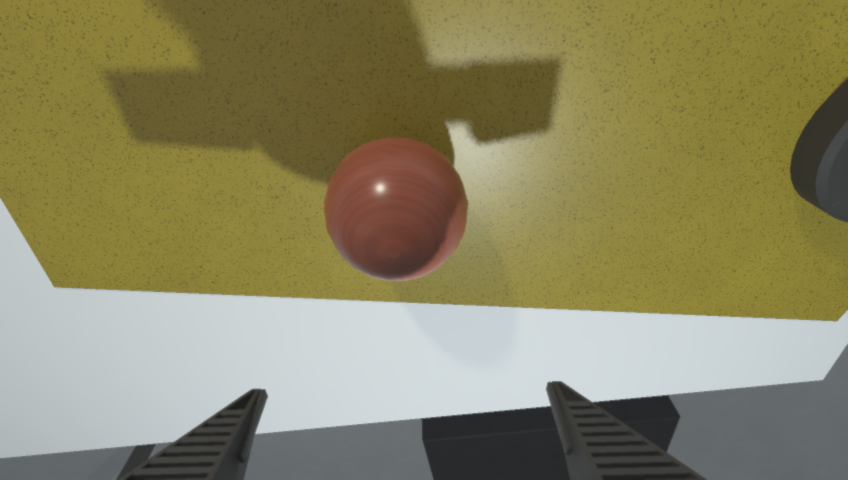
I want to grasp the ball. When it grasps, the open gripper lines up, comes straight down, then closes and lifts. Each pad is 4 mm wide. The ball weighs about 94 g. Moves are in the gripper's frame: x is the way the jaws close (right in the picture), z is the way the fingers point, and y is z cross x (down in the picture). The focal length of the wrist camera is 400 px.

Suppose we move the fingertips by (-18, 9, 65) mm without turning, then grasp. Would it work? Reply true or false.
false
